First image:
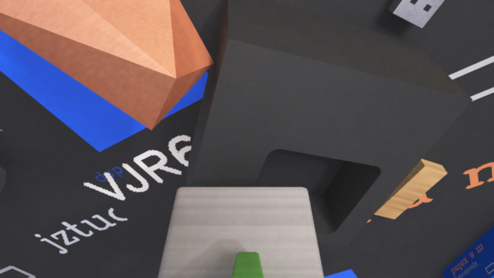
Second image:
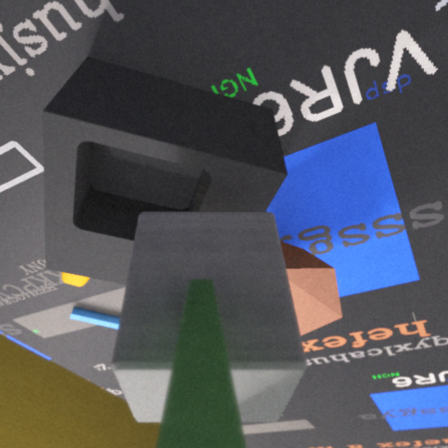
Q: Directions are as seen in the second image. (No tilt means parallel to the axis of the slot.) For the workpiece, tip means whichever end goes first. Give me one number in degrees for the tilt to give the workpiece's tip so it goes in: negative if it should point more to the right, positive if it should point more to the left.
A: -3°
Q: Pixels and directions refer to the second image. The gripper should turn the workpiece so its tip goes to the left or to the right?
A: So the tip goes to the right.
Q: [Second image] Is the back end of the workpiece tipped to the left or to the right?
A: right
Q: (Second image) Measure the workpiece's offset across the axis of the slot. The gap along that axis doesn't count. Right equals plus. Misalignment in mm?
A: 22.0 mm
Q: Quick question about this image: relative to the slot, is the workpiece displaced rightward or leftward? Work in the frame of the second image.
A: It's displaced rightward.
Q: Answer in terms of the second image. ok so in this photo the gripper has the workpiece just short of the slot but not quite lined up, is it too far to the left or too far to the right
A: too far to the right
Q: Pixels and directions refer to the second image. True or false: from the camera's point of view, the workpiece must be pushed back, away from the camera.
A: False
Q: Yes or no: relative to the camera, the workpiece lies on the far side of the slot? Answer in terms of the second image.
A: Yes
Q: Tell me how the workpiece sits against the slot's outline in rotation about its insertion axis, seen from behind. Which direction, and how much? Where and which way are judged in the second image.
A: Counterclockwise, 16 degrees
